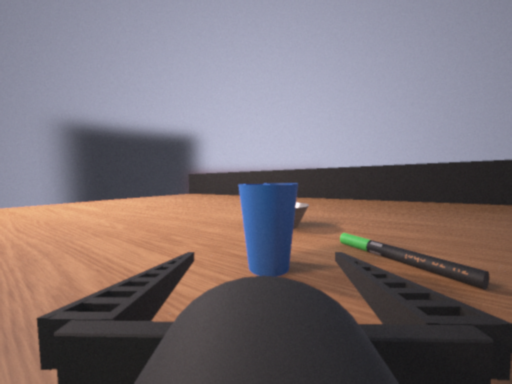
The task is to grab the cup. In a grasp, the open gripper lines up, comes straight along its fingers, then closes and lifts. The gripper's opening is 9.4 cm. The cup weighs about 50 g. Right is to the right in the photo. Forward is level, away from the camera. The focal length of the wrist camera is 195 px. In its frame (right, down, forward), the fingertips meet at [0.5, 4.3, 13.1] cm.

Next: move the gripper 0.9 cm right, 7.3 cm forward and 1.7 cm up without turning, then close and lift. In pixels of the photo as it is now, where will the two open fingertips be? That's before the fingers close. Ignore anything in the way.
[224, 213] and [315, 212]

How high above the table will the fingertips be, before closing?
6.1 cm

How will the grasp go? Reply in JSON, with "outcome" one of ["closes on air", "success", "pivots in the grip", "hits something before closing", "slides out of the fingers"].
{"outcome": "success"}

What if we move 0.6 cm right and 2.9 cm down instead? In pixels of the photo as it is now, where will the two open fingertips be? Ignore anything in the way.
[204, 297] and [343, 298]

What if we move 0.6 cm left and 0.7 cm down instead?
[186, 266] and [326, 267]

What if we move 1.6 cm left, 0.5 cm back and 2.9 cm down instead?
[169, 302] and [312, 303]

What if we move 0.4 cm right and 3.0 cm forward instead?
[210, 242] and [324, 242]
